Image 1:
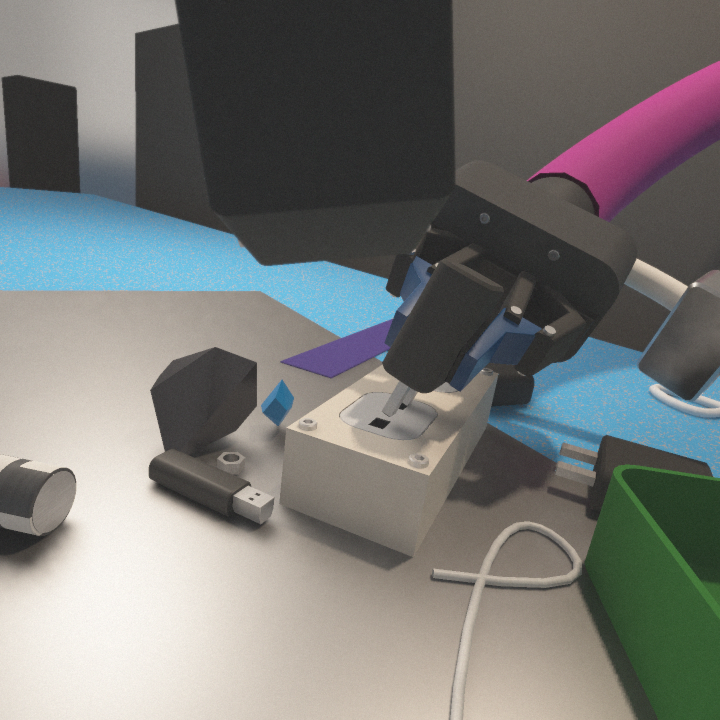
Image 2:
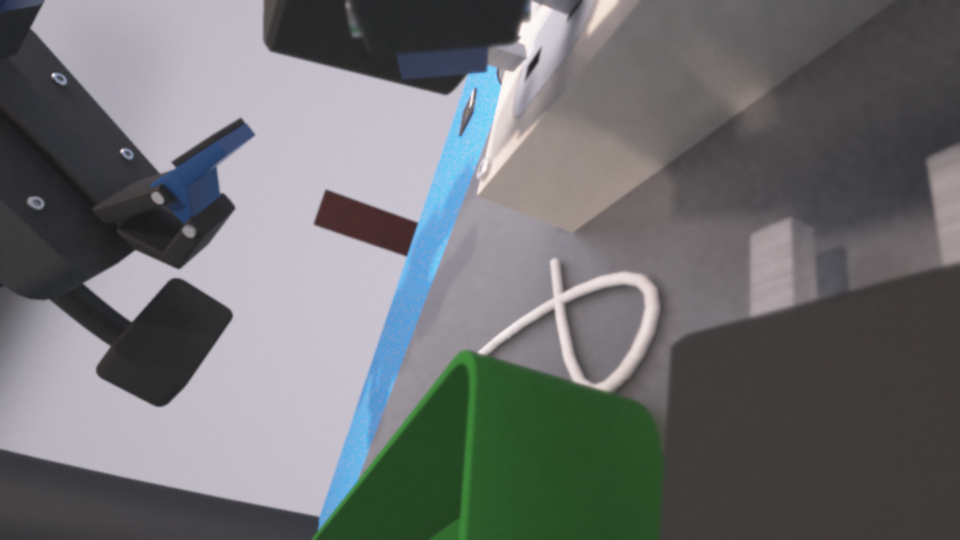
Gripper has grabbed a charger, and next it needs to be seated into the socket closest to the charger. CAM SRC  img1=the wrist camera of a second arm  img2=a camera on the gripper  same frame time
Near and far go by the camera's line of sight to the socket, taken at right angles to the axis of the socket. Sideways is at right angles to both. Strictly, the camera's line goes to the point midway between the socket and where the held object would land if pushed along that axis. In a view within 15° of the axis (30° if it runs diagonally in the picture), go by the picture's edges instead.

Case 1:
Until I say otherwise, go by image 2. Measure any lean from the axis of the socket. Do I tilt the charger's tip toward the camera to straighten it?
Yes.
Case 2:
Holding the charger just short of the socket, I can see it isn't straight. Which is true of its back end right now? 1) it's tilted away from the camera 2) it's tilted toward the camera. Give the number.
2
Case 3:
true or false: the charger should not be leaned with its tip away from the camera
true
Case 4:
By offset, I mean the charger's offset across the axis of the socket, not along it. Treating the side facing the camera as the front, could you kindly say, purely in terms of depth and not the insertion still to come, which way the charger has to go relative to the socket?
Toward the back
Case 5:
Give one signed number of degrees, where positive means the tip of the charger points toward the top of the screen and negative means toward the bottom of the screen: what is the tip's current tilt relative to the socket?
5
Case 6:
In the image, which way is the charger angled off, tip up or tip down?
Tip up
